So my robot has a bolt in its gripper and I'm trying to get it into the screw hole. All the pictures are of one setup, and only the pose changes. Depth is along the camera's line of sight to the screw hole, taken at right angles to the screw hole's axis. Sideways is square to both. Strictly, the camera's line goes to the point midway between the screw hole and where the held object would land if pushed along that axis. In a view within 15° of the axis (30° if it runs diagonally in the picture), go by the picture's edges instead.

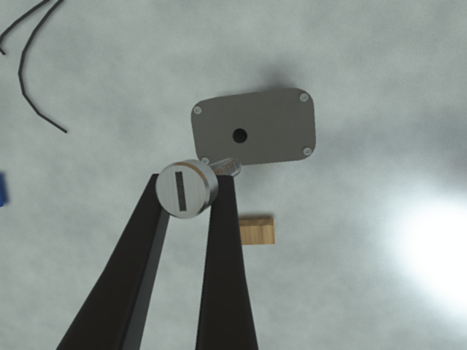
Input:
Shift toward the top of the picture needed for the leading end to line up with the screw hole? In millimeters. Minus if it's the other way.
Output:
3

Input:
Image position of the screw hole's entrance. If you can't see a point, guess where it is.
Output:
[239, 135]

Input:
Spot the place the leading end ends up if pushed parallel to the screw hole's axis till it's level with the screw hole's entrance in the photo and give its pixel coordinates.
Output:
[246, 140]

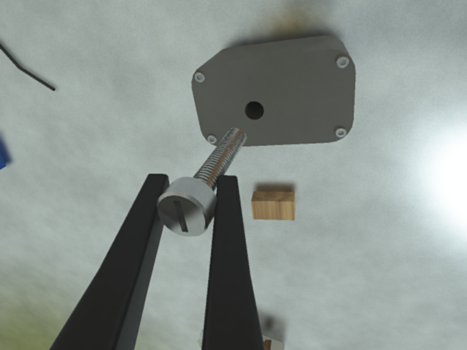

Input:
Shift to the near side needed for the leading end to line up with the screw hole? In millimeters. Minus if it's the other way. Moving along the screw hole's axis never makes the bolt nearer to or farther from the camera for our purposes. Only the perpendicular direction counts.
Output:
1

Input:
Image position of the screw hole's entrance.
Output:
[254, 110]

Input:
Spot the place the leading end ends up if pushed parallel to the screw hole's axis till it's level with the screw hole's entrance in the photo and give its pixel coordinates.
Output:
[249, 110]

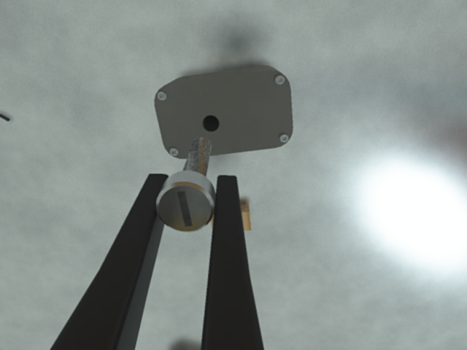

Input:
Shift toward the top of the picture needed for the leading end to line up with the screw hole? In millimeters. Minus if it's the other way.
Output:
-2

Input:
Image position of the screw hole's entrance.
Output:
[210, 123]

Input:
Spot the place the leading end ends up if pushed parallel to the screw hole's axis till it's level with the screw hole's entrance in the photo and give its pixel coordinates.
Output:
[211, 120]

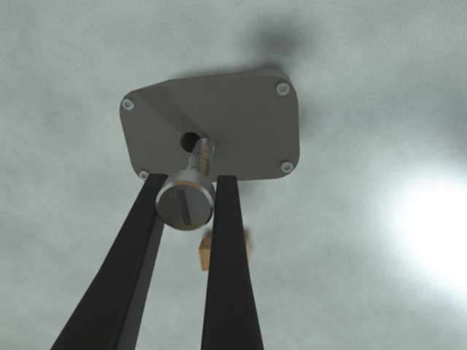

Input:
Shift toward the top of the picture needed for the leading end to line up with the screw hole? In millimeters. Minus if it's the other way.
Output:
1

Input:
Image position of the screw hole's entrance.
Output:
[190, 142]

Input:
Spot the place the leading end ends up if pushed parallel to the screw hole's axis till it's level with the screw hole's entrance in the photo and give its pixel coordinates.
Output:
[206, 144]

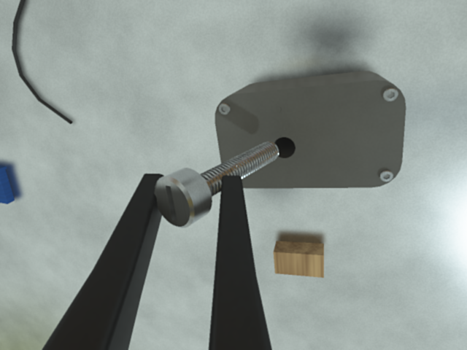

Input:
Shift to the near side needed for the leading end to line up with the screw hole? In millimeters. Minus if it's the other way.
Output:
0

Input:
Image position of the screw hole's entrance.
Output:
[284, 147]

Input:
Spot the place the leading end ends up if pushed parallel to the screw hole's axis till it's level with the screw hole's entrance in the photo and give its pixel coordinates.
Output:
[274, 143]

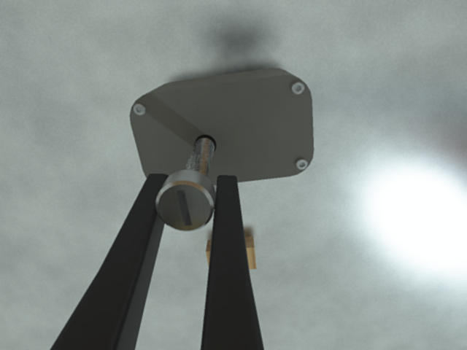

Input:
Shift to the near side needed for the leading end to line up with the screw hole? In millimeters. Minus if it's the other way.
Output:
0

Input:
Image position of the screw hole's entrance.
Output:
[205, 145]

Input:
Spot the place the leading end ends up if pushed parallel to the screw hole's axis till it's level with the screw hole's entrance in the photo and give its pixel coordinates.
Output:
[205, 145]

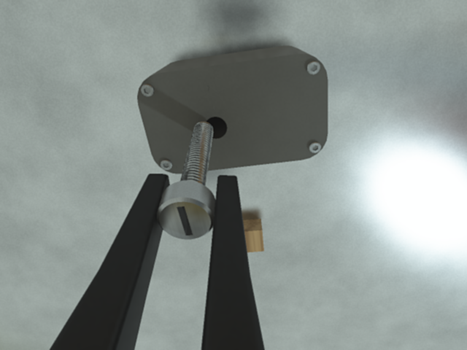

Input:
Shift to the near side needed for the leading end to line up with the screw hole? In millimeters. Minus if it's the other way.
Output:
2

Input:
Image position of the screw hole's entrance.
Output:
[215, 127]

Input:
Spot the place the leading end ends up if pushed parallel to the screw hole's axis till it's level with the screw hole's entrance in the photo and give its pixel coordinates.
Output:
[204, 128]

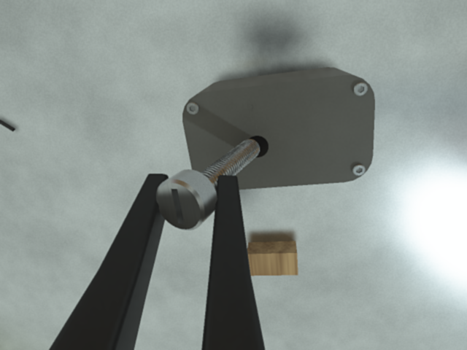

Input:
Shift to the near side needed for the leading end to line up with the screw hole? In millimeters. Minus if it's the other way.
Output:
1

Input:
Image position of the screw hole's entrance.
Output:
[257, 146]

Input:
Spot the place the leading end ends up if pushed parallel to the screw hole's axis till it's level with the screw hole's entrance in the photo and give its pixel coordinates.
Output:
[251, 147]
